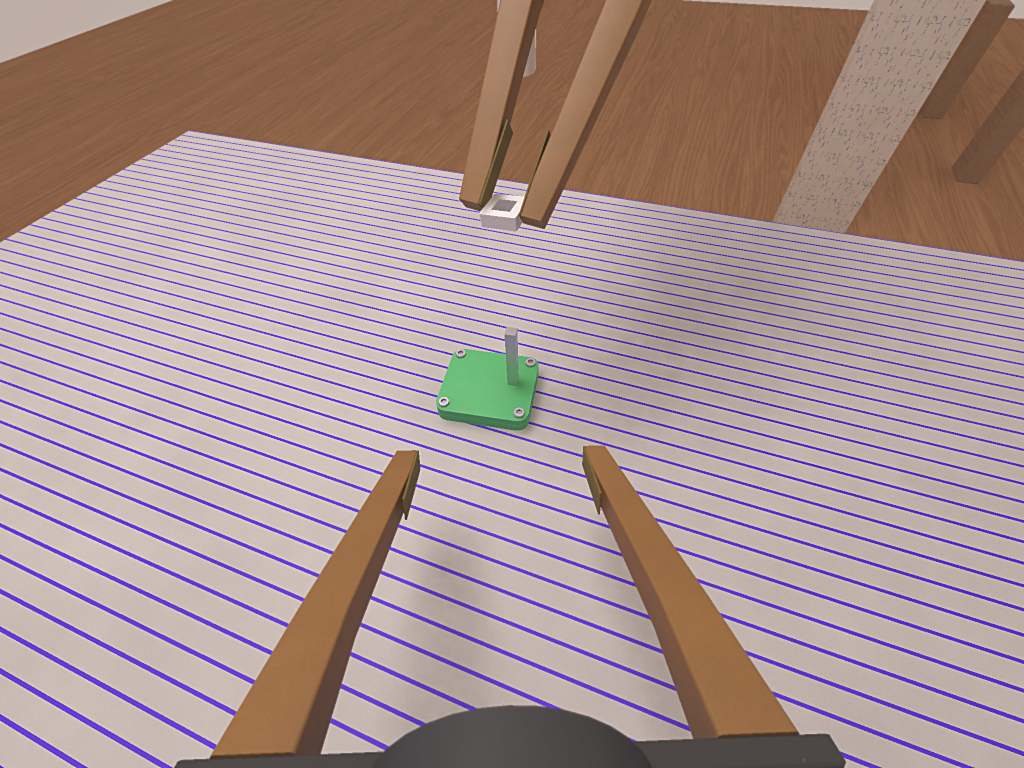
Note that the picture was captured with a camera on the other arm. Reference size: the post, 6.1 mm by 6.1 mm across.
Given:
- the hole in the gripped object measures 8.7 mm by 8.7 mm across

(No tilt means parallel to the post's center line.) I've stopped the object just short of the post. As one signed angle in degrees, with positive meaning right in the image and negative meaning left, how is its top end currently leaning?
-5°

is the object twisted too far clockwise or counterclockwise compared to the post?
clockwise

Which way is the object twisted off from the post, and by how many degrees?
Clockwise, 12°

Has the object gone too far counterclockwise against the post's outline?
No
